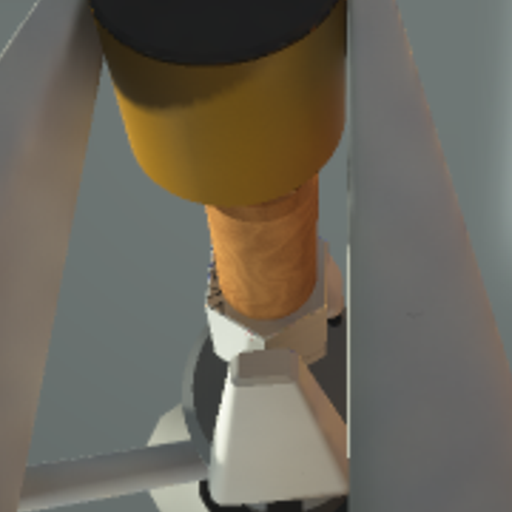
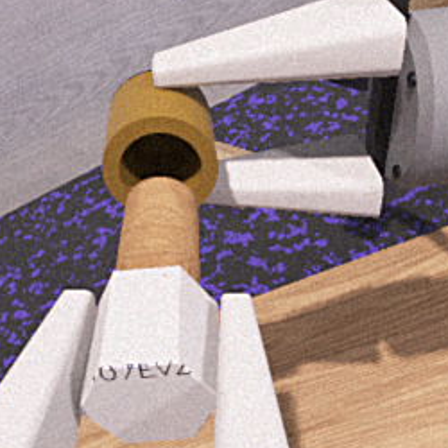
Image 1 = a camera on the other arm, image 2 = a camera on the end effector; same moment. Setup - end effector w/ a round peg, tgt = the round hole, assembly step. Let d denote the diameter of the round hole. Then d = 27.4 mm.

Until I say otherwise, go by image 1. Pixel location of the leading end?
[258, 164]
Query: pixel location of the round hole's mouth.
[237, 112]
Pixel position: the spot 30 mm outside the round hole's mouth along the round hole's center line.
[250, 203]
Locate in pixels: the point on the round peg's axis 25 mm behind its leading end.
[264, 227]
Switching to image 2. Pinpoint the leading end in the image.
[162, 205]
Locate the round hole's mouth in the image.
[160, 170]
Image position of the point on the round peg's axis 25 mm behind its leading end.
[159, 255]
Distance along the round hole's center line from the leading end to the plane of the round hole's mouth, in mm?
16.2 mm
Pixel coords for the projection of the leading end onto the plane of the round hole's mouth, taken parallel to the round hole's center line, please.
[161, 177]
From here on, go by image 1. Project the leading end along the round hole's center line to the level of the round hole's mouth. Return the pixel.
[252, 111]
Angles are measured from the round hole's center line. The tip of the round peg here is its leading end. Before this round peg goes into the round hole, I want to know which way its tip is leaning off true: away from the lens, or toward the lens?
Toward the lens
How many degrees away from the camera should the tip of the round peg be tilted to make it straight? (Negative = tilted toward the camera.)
3°
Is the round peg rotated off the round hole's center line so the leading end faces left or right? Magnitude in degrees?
right, 1°
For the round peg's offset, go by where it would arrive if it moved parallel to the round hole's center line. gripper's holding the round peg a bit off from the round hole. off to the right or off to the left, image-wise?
to the right
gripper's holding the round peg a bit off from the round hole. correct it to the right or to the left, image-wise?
to the left
